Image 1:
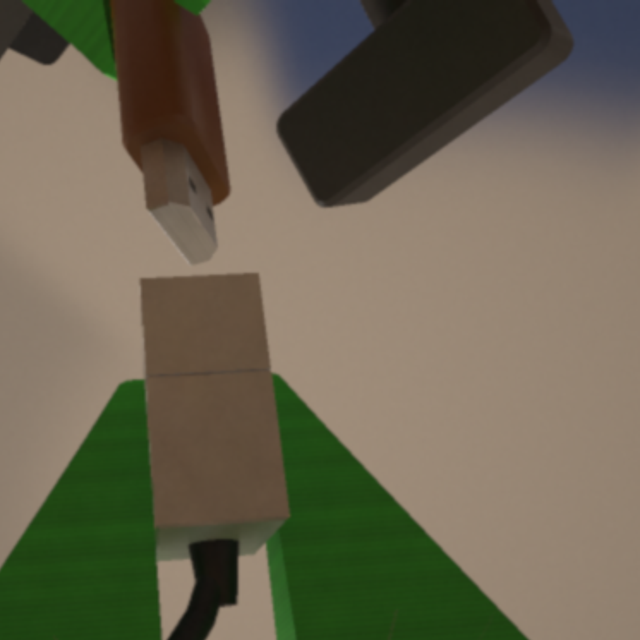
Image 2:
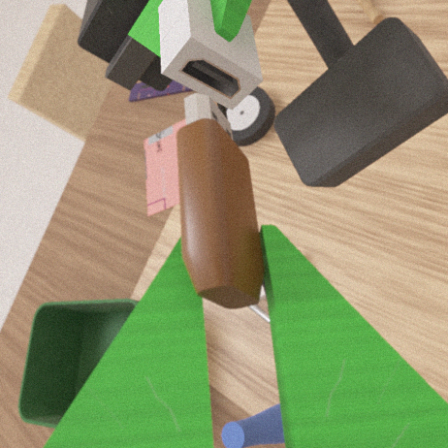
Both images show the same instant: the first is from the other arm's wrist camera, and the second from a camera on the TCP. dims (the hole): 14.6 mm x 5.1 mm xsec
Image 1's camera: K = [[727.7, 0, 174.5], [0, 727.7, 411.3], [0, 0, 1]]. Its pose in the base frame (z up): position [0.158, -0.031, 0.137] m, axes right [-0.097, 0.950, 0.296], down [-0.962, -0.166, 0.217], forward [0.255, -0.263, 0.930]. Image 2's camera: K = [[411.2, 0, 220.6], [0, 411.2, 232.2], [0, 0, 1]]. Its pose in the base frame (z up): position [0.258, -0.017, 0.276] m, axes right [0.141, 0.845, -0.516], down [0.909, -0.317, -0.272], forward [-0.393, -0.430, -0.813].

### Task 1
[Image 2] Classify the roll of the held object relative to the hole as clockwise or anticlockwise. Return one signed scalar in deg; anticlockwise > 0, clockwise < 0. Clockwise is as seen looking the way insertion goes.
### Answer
-23
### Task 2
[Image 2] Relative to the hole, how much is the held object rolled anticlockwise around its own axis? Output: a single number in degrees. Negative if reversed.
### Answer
-23
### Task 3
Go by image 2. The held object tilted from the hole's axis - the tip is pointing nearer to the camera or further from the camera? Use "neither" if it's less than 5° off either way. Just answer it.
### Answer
neither
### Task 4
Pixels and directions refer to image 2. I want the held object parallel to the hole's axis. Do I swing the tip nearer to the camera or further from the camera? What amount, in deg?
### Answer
Further, 1°
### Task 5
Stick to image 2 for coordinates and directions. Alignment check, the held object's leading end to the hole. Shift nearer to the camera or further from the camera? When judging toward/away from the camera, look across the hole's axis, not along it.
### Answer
Further
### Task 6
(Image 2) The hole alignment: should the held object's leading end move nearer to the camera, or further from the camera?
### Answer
Further
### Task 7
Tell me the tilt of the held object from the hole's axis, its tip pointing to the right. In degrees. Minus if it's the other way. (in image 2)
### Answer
1
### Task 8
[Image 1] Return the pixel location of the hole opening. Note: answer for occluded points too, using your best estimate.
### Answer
(193, 324)
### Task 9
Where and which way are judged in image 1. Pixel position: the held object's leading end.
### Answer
(187, 235)
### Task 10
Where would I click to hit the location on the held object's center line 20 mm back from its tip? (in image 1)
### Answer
(172, 100)
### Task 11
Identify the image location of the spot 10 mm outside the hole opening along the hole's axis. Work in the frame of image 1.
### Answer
(186, 245)
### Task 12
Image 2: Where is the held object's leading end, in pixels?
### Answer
(210, 113)
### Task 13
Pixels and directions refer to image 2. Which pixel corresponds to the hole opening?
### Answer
(213, 77)
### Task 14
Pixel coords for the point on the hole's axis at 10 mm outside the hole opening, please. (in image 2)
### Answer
(217, 109)
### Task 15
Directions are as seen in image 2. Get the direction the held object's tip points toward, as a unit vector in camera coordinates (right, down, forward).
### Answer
[-0.09, -0.89, 0.44]
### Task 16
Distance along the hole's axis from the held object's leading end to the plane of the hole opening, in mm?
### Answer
12.9 mm
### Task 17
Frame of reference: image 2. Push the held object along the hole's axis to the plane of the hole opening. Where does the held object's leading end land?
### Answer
(205, 70)
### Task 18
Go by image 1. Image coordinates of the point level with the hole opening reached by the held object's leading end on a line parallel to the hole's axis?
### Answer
(196, 334)
